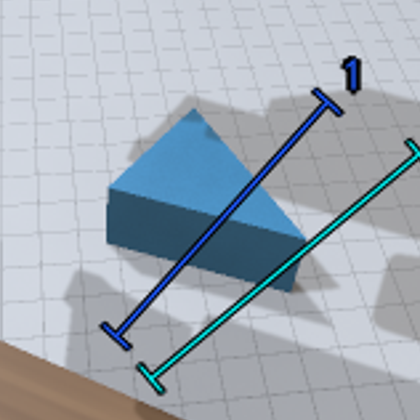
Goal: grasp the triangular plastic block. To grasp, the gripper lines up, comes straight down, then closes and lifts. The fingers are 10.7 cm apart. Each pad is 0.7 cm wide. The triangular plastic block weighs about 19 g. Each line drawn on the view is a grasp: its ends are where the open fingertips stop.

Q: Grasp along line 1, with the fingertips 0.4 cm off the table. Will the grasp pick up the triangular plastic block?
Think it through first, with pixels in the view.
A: Open fingertips: (116, 336) and (327, 102)
Way in: clear.
The fingers overlap it by 2.0 cm from their tips.
Width at the pads: 2.2 cm
Once gripped, the pads press on it about 20° from head-on.
Weight: about 19 g
Center of mass: (197, 203), 0.5 cm horizontally from the middle of where it's gripped
The pads can hold that.
Answer: Yes
